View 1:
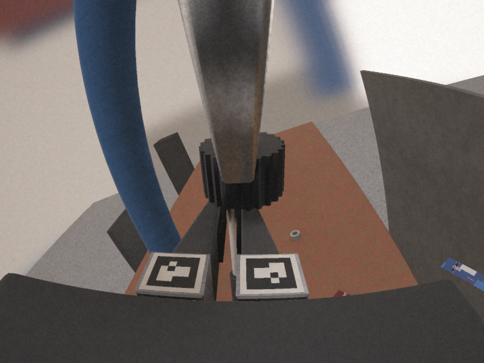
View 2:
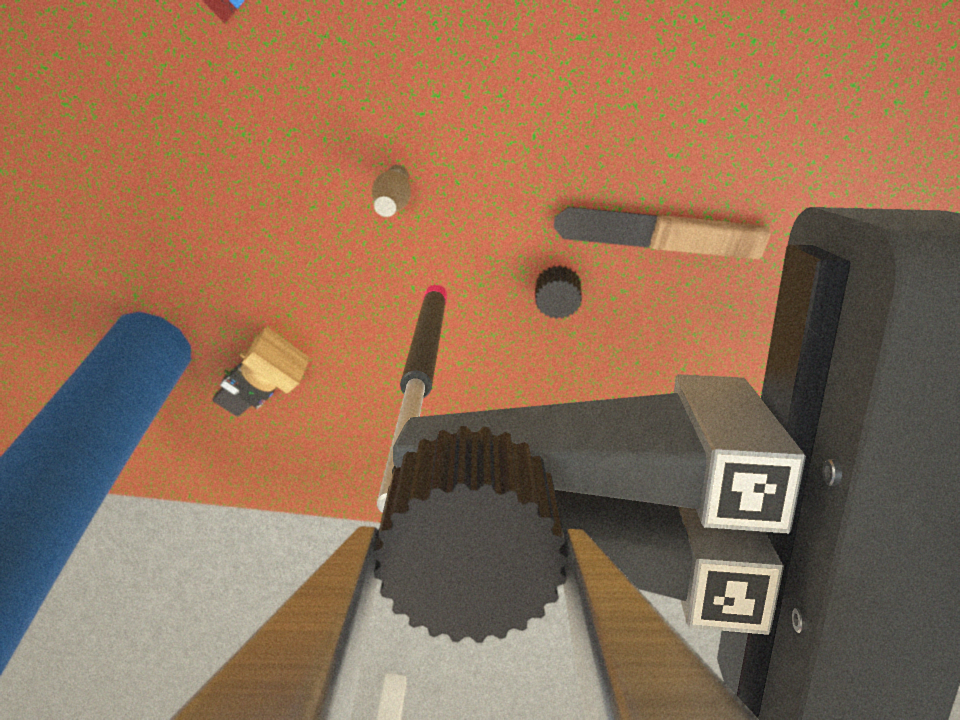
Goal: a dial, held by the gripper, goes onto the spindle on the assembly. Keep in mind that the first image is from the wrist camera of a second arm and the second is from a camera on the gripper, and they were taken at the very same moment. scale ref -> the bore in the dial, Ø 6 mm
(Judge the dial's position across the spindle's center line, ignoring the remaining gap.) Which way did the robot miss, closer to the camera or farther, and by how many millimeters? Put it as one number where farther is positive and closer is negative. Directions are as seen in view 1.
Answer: -18.1 mm
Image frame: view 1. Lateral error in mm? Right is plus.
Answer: 5.9 mm
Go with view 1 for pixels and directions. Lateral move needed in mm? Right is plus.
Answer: -5.9 mm
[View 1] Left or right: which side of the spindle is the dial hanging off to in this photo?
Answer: right
